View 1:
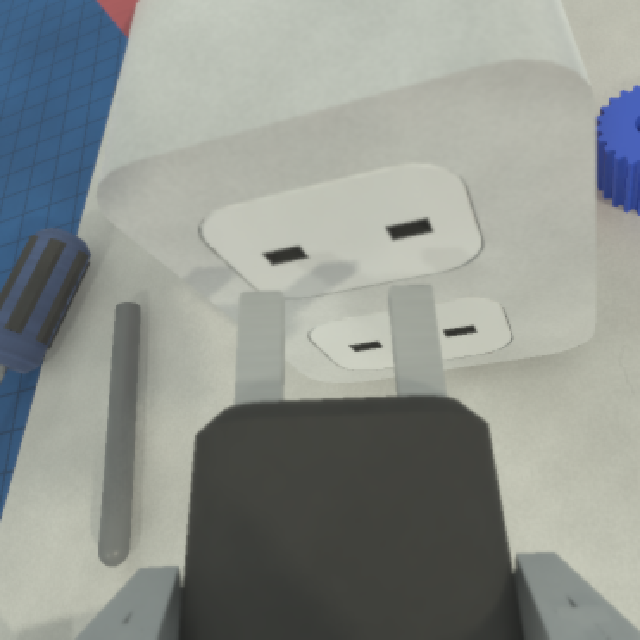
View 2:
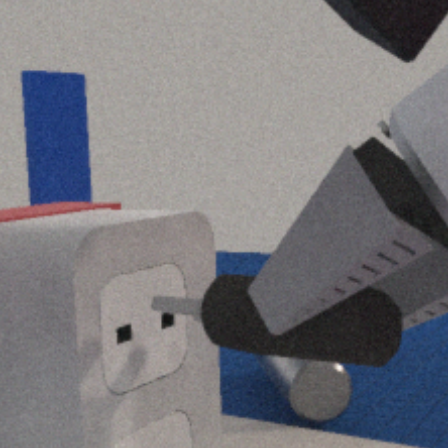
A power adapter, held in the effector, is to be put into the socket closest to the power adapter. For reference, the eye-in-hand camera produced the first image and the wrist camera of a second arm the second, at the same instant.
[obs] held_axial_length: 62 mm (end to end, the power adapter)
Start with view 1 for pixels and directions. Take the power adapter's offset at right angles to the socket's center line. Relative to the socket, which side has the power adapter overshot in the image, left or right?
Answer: Left
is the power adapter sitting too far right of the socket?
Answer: no
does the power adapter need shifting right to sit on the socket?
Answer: yes
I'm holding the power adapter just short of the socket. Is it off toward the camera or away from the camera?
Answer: It's off toward the camera.
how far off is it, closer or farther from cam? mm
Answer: closer, 5.7 mm
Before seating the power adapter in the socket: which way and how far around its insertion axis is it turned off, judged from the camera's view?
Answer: clockwise 19°
